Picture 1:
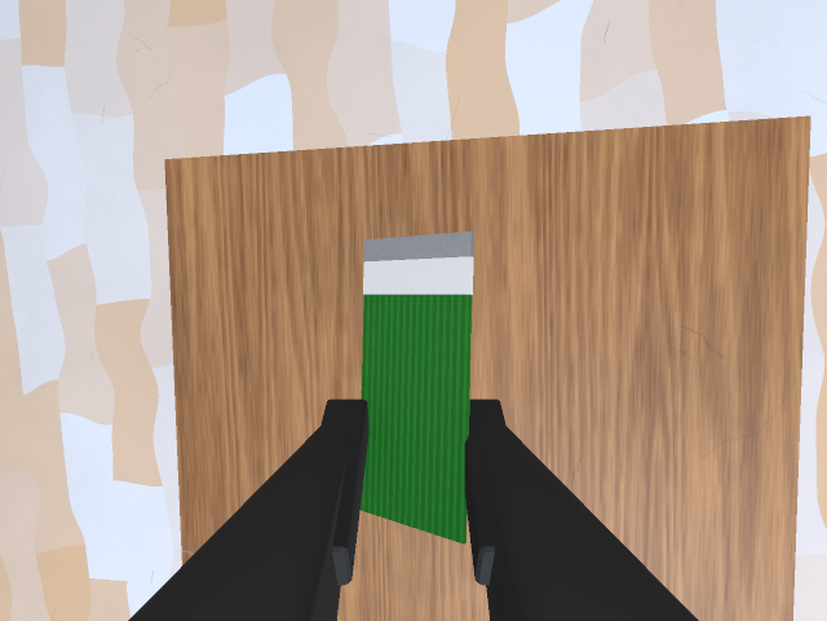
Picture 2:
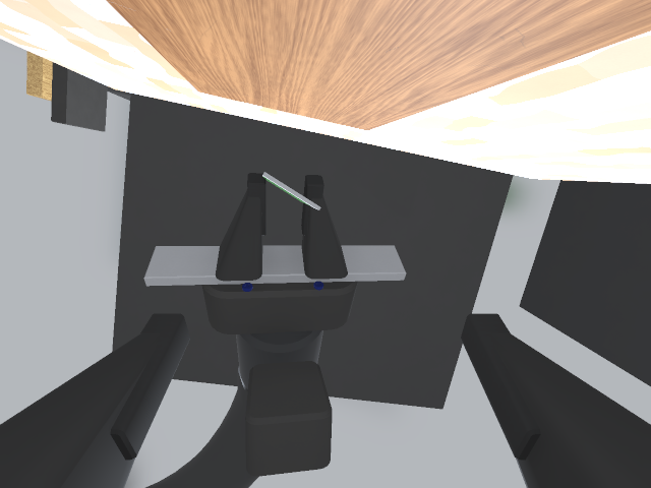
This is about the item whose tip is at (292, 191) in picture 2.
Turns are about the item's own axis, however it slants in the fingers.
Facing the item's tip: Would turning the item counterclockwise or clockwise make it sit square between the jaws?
counterclockwise

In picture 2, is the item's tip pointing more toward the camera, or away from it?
toward

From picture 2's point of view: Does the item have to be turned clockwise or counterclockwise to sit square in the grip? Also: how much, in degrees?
30.8 degrees counterclockwise

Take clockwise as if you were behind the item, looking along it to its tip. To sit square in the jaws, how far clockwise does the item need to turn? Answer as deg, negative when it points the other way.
30.8
